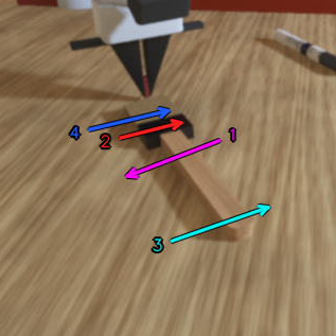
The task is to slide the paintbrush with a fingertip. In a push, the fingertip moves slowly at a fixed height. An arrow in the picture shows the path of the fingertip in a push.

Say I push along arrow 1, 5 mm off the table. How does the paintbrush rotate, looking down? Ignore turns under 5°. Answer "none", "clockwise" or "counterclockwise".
clockwise
